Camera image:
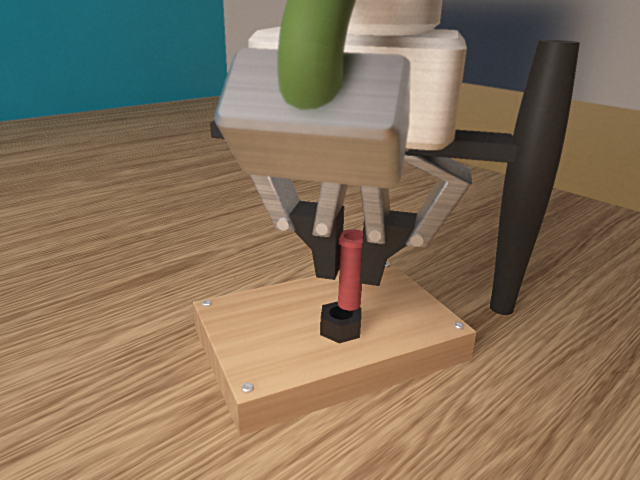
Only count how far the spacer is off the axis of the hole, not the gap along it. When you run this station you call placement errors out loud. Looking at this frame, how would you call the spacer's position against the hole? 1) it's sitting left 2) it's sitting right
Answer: 2
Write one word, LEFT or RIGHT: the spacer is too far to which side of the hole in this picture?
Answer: RIGHT
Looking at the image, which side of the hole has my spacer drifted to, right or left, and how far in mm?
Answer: Right, 3.2 mm
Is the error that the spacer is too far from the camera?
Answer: No
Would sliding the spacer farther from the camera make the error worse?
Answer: No
